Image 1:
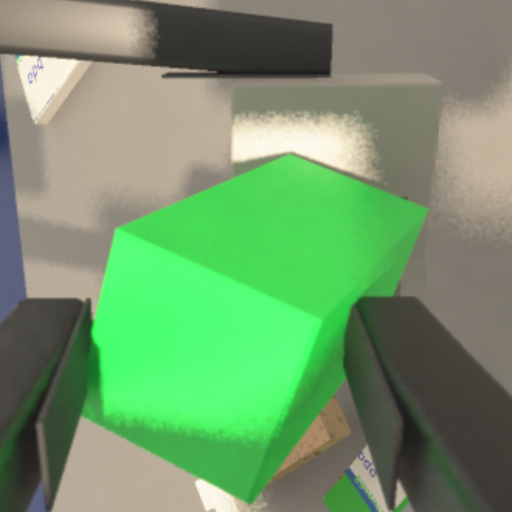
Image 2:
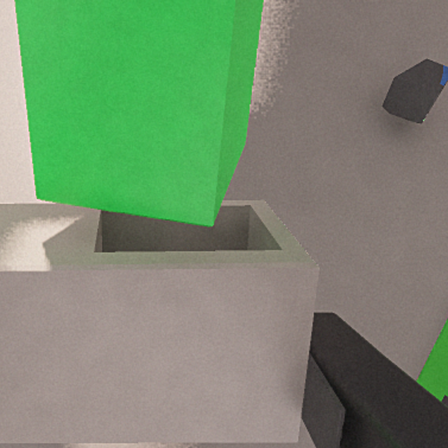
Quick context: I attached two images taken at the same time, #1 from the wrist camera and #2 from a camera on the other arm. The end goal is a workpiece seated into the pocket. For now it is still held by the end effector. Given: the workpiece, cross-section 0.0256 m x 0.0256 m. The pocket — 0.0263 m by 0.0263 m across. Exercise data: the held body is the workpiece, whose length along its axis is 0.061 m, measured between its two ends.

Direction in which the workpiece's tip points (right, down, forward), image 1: [0.42, -0.33, 0.85]
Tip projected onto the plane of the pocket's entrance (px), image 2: (146, 226)
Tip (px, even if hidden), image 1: (333, 248)

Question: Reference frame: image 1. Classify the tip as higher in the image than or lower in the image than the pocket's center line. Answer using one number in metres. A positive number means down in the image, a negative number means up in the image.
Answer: -0.0054

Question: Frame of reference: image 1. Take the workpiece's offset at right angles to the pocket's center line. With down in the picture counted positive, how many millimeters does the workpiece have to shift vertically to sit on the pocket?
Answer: 5.4 mm
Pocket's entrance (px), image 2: (180, 226)
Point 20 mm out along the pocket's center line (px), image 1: (332, 297)
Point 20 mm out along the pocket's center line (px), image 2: (184, 91)
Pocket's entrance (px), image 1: (331, 265)

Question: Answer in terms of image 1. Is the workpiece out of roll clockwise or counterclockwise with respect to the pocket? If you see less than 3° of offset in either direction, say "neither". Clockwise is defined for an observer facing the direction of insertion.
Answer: Clockwise

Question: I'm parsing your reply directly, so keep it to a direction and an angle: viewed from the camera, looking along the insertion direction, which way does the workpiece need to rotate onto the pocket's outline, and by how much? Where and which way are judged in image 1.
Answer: counterclockwise 17°
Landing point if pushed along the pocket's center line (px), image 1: (332, 237)
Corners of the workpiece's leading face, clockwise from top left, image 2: (97, 130), (240, 148), (208, 226), (41, 200)
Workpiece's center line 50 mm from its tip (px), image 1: (220, 341)
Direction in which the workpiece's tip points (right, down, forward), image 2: [0.02, 0.74, 0.68]

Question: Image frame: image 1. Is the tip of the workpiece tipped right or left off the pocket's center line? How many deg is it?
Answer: Right, 17°

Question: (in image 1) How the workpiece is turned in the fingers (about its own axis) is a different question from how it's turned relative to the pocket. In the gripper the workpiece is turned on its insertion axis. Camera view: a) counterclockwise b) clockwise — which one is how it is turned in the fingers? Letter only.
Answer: b

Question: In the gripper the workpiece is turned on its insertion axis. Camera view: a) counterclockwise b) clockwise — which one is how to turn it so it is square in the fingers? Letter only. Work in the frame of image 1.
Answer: a
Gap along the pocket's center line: 0.0084 m
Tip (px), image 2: (146, 172)

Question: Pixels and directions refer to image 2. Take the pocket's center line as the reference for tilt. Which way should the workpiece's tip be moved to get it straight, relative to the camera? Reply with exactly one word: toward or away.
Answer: toward
